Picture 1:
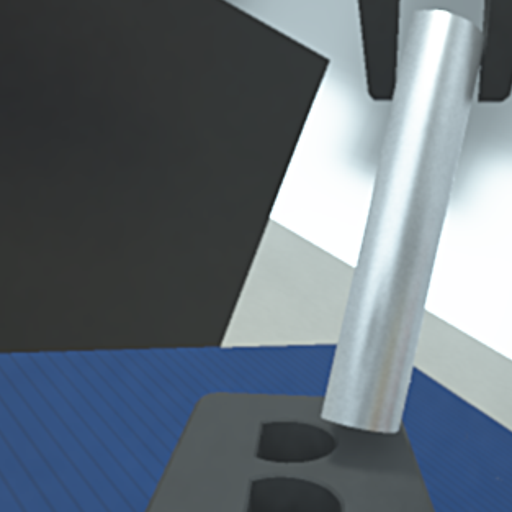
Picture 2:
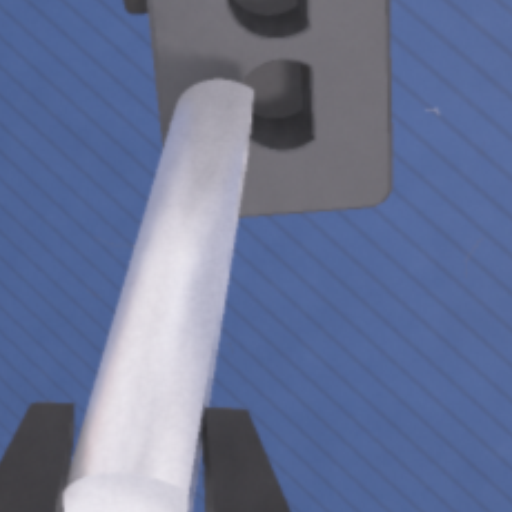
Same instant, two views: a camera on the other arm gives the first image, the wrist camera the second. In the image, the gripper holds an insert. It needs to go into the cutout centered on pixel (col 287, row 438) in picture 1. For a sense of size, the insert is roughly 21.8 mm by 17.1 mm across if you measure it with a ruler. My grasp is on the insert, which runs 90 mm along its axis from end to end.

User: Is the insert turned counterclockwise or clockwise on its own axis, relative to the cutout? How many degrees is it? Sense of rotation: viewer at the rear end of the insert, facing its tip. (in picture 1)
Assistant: Clockwise, 8.4°
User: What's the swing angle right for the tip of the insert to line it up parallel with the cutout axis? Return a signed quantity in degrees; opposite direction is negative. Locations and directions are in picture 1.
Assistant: 9.7
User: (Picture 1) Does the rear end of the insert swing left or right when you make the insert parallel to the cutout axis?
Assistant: Left
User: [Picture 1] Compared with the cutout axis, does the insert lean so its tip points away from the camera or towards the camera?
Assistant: Towards
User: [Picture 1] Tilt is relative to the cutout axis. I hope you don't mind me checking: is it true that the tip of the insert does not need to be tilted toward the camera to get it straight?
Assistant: Yes
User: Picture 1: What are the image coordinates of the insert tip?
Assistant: (351, 418)
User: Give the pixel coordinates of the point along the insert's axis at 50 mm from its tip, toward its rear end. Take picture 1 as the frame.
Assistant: (399, 202)
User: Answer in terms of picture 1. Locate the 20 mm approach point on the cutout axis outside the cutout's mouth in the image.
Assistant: (291, 354)
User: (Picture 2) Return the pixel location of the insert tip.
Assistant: (223, 120)
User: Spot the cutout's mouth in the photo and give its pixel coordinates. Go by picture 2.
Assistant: (284, 107)
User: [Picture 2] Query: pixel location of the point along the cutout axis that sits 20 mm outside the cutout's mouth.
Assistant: (294, 143)
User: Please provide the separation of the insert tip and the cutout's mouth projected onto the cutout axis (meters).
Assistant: 0.0058 m
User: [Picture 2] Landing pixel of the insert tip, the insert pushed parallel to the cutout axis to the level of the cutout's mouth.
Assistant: (222, 110)
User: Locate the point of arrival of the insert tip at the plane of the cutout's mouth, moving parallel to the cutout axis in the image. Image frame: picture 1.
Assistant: (349, 441)
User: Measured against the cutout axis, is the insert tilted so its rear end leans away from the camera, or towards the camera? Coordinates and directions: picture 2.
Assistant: Away
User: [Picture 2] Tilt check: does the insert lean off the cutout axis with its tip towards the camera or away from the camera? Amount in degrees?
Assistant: Towards, 12.1°
